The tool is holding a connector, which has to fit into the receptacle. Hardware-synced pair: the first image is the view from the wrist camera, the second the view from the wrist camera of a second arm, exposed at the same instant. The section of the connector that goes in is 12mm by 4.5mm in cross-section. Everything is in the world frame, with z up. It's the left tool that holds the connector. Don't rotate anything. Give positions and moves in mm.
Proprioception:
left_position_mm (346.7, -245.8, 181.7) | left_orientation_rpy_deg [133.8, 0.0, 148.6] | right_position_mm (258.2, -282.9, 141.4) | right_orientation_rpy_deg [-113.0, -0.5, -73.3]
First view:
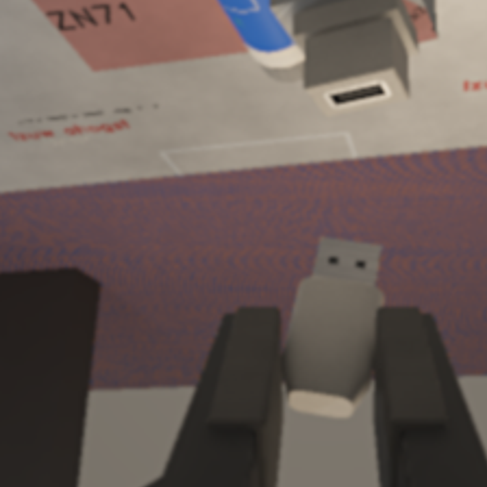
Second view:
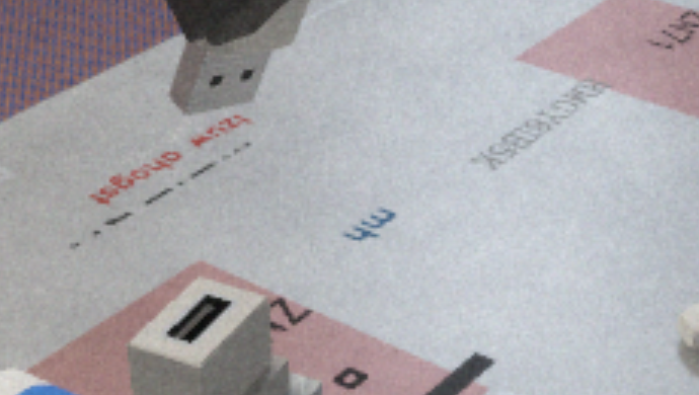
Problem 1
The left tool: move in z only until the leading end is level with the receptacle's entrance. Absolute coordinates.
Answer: (346.7, -245.8, 143.8)
